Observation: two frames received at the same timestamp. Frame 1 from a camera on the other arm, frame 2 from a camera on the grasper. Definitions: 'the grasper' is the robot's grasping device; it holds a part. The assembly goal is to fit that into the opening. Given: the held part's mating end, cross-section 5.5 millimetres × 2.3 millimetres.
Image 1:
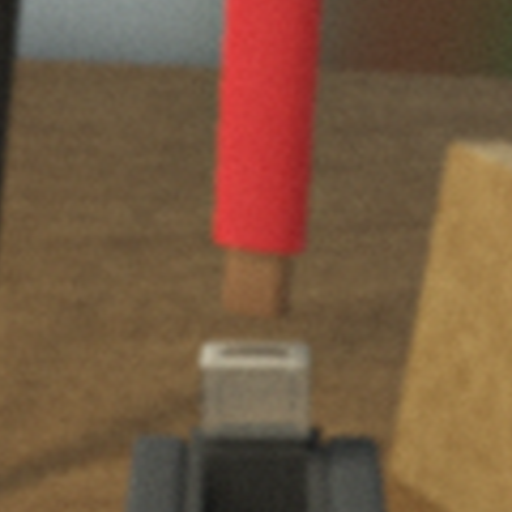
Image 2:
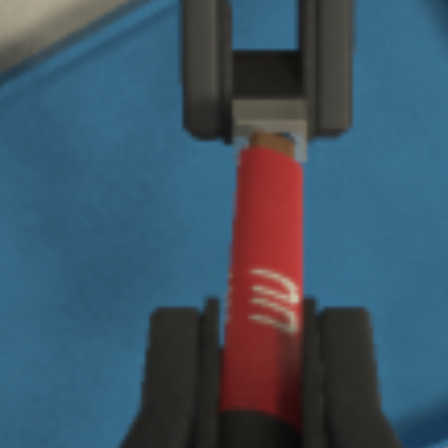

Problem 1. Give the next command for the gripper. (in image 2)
Swing the part's back end 3 deg right, pivoting on its tip. Roll it 20 deg counterclockwise, as seen from its back end. Move the part 2.0 mm away from the camera. Then guide it straight in.
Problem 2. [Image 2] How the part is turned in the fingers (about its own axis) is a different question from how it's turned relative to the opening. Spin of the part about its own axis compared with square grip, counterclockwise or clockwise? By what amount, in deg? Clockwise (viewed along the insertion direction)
Clockwise, 20 deg
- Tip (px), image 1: (256, 312)
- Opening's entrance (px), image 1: (255, 352)
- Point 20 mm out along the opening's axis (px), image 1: (255, 113)
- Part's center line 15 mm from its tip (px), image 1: (266, 130)
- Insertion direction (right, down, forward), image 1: [0.00, 0.95, 0.31]
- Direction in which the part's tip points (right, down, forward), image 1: [-0.05, 0.94, 0.33]
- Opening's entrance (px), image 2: (270, 143)
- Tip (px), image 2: (271, 142)
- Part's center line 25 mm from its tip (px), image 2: (267, 241)
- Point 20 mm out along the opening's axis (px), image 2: (277, 221)
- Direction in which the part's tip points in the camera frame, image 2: [0.00, -0.49, 0.87]
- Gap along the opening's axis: 4.1 mm
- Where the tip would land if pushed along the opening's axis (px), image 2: (270, 127)
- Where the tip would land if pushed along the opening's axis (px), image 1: (256, 359)
